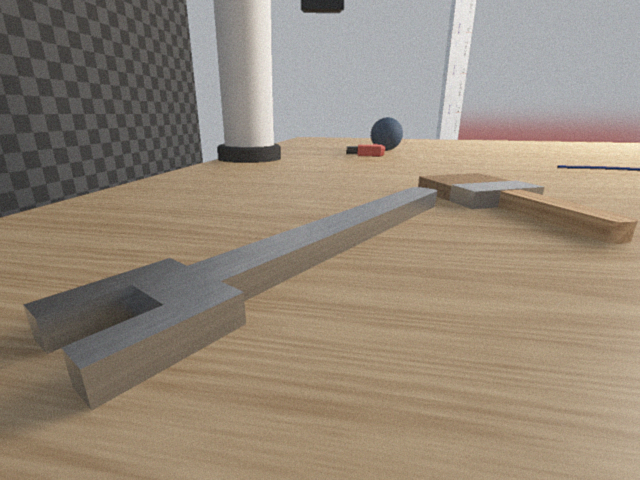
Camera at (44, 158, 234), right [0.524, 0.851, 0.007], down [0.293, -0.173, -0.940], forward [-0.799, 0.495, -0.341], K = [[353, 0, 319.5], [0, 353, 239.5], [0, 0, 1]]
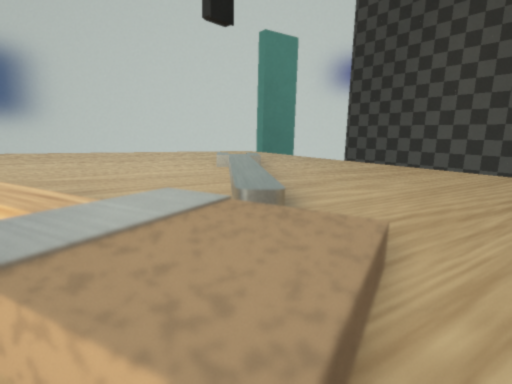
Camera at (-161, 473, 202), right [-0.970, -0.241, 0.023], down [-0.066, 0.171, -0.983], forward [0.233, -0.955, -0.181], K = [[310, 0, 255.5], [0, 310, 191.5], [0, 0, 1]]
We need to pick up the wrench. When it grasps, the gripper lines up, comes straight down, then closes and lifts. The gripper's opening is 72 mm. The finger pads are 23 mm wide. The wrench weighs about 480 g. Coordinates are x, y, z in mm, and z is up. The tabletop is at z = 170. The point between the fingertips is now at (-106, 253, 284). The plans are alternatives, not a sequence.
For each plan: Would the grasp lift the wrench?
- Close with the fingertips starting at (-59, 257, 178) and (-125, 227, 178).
Yes
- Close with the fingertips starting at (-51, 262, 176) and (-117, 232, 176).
Yes
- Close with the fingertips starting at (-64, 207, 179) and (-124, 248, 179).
No
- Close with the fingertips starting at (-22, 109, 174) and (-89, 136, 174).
No
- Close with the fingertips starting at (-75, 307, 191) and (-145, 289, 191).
No
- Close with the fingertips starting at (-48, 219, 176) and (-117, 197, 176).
Yes
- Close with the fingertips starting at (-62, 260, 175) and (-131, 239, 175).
Yes
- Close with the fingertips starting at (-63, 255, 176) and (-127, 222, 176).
Yes
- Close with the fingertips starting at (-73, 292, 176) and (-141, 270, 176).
Yes
